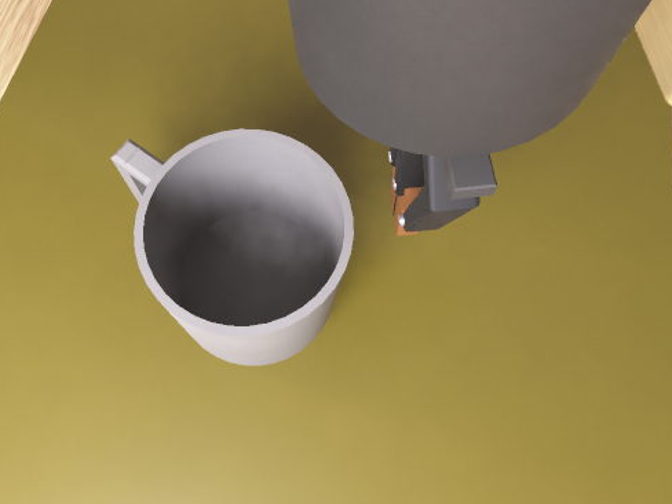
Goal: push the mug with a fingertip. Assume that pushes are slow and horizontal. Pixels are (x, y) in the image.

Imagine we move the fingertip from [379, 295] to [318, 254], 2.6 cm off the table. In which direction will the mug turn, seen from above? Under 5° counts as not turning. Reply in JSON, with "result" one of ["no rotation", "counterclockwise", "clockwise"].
{"result": "counterclockwise"}
